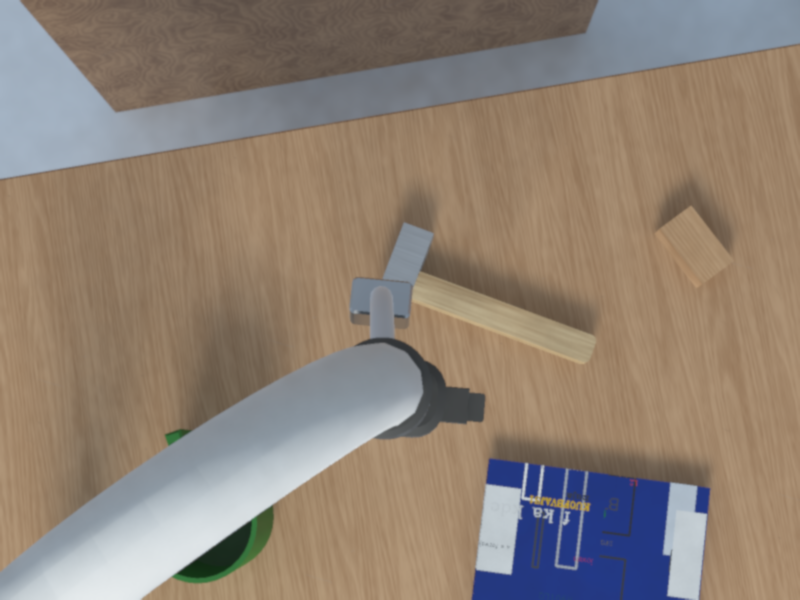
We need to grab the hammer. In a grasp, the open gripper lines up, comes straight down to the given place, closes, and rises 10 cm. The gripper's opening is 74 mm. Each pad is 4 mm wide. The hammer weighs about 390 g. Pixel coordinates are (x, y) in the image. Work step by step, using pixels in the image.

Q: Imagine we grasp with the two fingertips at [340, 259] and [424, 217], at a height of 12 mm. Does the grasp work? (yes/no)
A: Way in: clear.
The fingers overlap it by 12 mm from their tips.
They only catch its edge, so the first finger pushes it aside.
Answer: no
